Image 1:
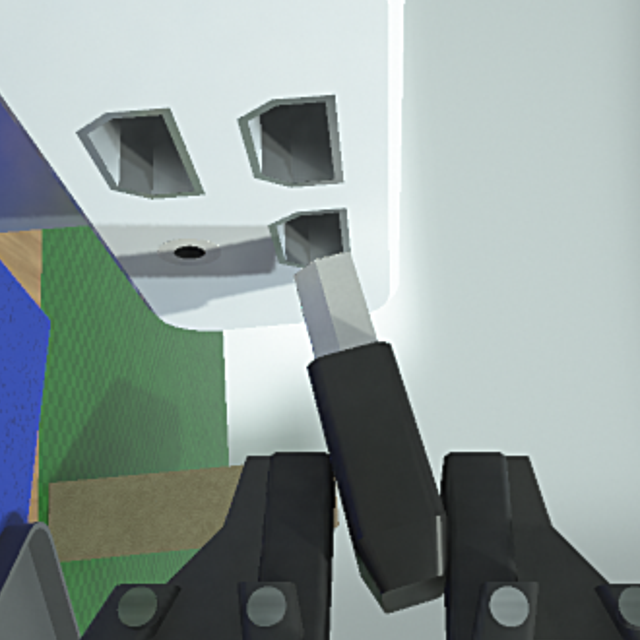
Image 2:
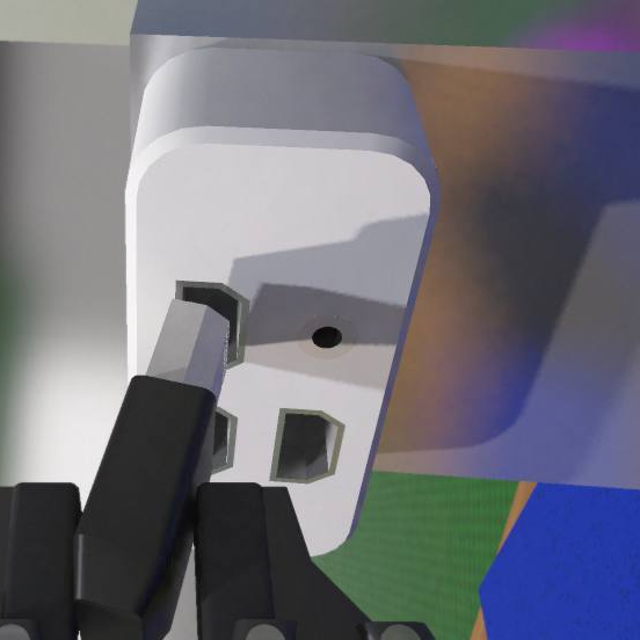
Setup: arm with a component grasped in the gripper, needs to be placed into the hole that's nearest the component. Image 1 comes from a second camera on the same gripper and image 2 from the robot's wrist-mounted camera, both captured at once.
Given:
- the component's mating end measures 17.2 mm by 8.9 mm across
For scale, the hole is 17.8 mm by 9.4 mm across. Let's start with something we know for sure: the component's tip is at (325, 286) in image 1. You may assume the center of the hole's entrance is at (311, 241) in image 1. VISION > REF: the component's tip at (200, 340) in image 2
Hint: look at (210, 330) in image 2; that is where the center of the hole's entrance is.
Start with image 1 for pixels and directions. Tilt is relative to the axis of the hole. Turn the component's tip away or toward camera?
toward
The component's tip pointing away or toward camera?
away
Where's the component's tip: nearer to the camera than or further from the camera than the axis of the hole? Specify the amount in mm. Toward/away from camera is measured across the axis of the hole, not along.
further, 3.3 mm
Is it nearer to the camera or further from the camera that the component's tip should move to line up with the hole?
nearer
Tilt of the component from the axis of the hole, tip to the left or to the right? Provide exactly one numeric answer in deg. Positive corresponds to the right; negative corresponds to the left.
-10
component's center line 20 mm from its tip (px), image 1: (358, 402)
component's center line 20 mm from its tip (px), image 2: (167, 446)
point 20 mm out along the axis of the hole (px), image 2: (205, 422)
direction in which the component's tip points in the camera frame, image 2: [0.27, -0.71, 0.65]
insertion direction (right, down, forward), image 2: [0.09, -0.64, 0.77]
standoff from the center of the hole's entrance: 6.3 mm
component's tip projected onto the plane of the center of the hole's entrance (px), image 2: (201, 314)
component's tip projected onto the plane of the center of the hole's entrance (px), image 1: (323, 250)
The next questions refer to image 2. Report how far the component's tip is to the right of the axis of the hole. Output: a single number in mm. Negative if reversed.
-1.5
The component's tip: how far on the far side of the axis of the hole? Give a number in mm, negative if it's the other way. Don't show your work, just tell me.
-3.4
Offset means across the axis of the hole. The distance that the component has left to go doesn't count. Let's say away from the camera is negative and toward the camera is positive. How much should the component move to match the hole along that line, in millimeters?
-3.4 mm
